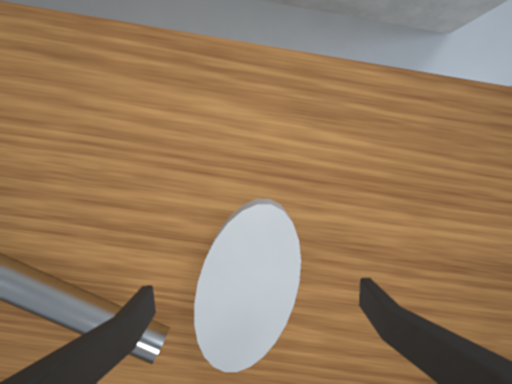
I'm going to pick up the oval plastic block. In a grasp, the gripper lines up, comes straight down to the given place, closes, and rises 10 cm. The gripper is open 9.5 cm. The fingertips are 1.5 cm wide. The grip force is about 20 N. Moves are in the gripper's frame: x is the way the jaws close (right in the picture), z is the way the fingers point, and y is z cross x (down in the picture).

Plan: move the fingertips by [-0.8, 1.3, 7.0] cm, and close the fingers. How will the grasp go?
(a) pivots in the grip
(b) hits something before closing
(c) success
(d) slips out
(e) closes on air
c

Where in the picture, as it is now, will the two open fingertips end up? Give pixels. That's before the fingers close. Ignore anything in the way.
[182, 259] and [309, 255]

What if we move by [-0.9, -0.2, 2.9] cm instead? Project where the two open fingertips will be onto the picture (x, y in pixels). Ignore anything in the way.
[157, 266] and [323, 260]

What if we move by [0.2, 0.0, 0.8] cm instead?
[164, 290] and [356, 283]
